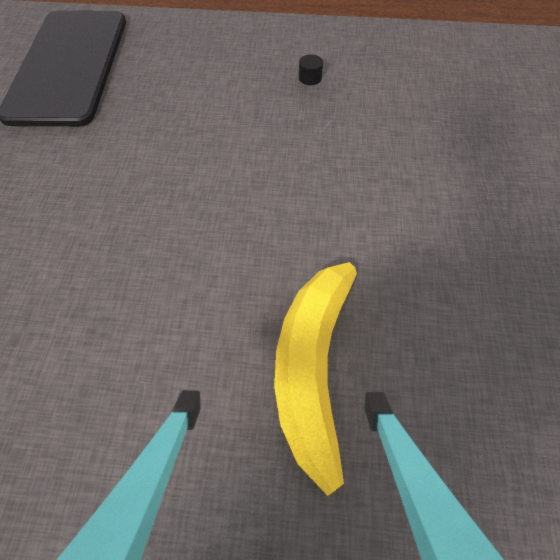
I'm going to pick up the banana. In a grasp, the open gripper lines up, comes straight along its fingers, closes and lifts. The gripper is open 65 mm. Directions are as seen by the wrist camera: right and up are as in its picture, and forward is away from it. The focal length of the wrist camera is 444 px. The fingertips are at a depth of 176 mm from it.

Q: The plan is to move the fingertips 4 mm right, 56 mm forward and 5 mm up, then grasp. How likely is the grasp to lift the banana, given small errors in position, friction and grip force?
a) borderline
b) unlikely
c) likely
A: c
